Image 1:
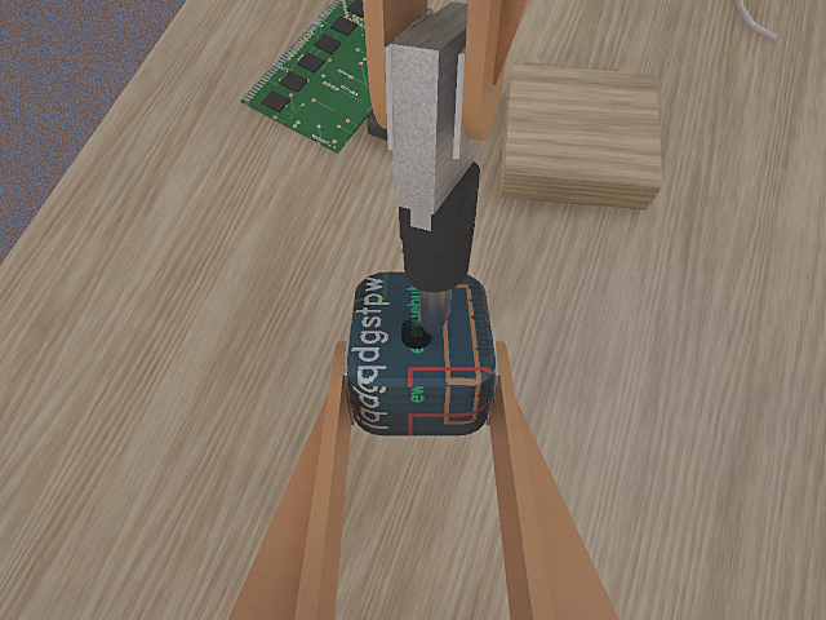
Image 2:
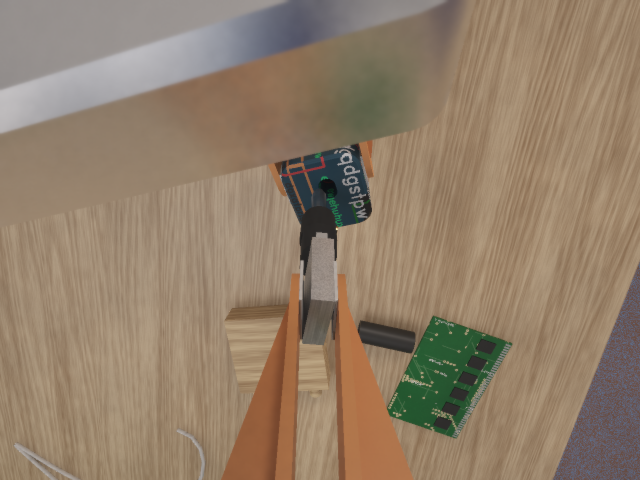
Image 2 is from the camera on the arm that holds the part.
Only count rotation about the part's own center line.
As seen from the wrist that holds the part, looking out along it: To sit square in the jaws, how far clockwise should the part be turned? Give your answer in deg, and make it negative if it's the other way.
-6.9

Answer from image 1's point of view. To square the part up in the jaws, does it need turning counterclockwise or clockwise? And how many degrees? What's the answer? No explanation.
counterclockwise, 6.9 deg

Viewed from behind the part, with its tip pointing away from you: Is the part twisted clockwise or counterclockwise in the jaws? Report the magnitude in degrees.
clockwise, 6.9 deg
